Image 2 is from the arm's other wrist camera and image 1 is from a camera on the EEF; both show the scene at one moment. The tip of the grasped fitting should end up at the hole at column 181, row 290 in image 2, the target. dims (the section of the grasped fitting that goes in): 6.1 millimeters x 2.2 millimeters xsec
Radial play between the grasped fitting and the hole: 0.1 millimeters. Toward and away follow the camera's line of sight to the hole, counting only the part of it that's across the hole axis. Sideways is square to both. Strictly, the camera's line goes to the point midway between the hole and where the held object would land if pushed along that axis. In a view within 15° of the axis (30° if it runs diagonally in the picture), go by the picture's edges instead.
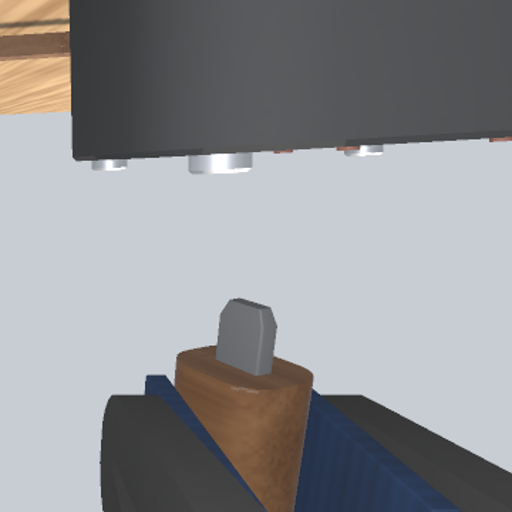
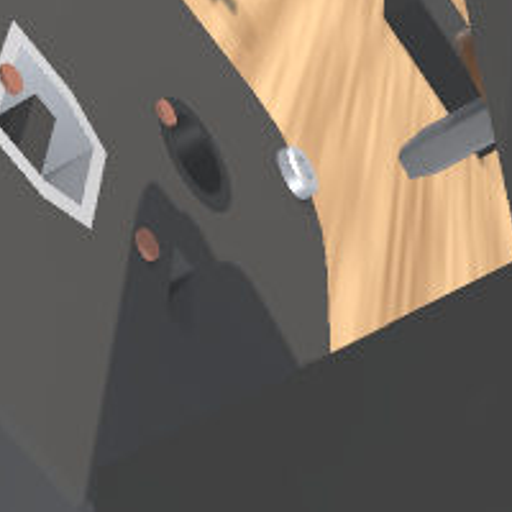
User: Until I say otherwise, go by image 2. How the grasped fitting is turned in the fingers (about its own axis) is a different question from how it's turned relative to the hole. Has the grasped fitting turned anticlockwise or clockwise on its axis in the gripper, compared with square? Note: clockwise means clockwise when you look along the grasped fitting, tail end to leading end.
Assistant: clockwise
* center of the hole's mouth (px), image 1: (304, 148)
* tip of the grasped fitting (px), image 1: (249, 303)
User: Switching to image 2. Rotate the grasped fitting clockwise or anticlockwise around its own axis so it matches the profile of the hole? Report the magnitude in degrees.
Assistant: anticlockwise, 26 deg
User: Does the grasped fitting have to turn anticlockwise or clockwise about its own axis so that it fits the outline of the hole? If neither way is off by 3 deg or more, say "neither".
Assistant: anticlockwise
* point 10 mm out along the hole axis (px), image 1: (299, 256)
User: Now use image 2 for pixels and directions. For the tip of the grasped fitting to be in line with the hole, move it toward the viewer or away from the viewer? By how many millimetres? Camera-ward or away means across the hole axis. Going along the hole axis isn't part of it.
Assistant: toward, 5.8 mm
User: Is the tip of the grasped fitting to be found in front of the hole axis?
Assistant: no
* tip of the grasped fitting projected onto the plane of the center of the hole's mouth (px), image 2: (210, 266)
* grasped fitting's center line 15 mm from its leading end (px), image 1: (234, 435)
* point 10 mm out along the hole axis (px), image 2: (315, 220)
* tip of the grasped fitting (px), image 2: (406, 162)
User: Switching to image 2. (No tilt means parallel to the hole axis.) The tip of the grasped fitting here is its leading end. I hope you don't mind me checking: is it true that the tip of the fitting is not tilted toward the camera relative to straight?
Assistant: No
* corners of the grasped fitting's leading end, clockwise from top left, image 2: (402, 146), (414, 167), (410, 180), (397, 157)
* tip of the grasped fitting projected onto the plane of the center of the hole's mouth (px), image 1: (254, 151)
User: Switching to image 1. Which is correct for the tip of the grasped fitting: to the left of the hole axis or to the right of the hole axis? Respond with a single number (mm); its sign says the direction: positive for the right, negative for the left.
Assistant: -4.4
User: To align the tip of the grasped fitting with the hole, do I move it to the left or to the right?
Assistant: right
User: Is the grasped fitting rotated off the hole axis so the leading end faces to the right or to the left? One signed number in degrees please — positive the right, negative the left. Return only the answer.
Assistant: 5
